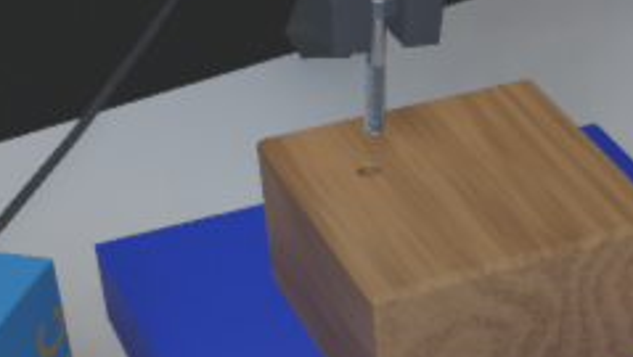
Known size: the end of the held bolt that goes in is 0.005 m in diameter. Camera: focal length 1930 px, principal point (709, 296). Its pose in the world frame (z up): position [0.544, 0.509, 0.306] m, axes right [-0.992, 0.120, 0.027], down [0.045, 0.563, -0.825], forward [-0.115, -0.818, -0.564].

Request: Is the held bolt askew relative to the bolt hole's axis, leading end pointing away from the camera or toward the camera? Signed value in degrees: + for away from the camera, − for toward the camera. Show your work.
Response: Leading end at (374, 129)
30 mm back along its center line: (376, 14)
If it were straight, that would be at (365, 16)
The difference has a component of 2.1 px away from the camera
At about 1.9 px/mm, that's 2.1 / 1.9 = 1.1 mm
Its rear end leans asin(1.1 / 30) = 2° that way, so its leading end points toward the camera
=> -2
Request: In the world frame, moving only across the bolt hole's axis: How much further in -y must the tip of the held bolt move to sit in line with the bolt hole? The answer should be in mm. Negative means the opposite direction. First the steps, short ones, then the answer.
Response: Move right ≈ -2.1 mm, along [-1.00, -0.06, 0.00]
Move away from the camera ≈ -5.5 mm, along [0.06, -1.00, 0.00]
y: -2.1 × -0.06 + -5.5 × -1.0 = 5.6 mm
=> -5.6
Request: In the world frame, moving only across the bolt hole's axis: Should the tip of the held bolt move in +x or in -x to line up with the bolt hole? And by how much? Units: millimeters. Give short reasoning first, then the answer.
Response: Move right ≈ -2.1 mm, along [-1.00, -0.06, 0.00]
Move away from the camera ≈ -5.5 mm, along [0.06, -1.00, 0.00]
x: -2.1 × -1.0 + -5.5 × 0.06 = 1.8 mm
=> +x, 1.8 mm
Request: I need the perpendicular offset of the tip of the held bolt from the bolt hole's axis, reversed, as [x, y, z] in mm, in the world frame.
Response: [1.7, 5.6, 0.0]
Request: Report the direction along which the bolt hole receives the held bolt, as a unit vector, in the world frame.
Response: [0.00, 0.00, -1.00]
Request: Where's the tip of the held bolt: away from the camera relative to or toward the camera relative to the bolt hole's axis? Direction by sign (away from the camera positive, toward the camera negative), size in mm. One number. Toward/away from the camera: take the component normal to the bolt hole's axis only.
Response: 5.5
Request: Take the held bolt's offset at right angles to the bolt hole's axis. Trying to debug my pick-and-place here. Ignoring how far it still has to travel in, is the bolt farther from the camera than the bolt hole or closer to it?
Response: Farther
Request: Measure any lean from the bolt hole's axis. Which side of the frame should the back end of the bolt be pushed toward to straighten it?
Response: Left
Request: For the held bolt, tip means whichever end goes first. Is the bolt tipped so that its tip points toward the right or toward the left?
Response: Its tip points toward the left.
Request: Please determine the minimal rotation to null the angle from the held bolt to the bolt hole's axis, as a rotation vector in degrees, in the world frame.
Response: [-2, 5, 0]
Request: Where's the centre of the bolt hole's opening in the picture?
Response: (369, 170)
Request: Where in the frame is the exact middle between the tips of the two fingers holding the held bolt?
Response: (373, 33)
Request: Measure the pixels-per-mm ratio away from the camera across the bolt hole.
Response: 2.1
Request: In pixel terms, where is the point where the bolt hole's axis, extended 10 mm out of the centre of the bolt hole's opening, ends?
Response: (366, 134)
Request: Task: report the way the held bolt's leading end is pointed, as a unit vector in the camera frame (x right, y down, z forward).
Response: [-0.10, 0.85, 0.52]
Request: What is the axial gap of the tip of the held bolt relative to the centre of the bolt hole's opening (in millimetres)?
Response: 8.1 mm
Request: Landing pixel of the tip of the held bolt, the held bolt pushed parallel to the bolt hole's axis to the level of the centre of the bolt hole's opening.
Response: (376, 158)
